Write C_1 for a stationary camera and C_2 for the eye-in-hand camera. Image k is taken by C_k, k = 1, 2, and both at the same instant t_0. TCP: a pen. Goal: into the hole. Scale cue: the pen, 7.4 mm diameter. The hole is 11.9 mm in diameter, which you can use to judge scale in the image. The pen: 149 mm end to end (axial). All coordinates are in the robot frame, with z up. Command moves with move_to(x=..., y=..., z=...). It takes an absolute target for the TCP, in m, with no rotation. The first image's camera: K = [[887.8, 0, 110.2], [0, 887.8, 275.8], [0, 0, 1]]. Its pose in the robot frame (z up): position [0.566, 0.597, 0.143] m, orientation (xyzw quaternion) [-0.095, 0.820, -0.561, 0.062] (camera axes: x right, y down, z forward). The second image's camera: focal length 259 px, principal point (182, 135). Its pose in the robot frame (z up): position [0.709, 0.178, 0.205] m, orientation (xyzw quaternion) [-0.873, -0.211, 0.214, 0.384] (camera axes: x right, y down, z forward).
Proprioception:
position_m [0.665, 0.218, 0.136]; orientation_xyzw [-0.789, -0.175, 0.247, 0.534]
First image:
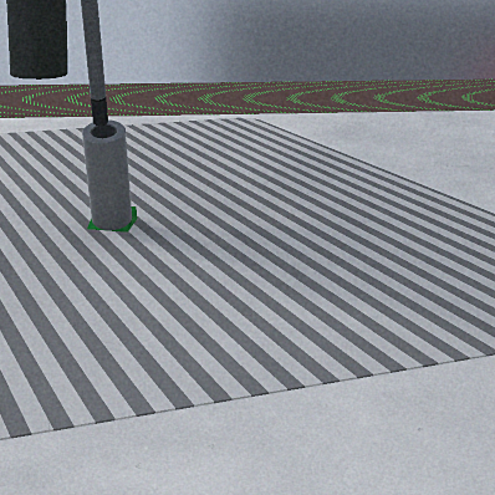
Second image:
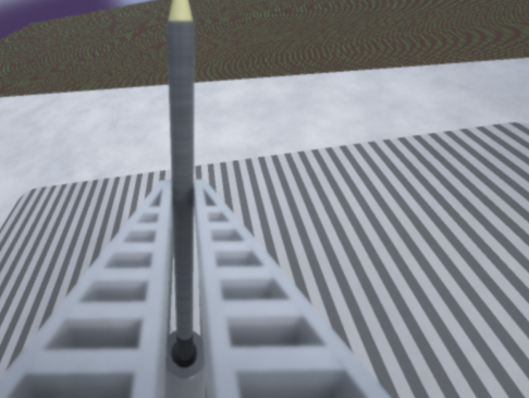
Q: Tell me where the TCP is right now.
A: [0.665, 0.218, 0.136]

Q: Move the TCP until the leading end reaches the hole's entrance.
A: move_to(x=0.663, y=0.218, z=0.132)

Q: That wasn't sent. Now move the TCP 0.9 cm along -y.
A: move_to(x=0.665, y=0.209, z=0.136)
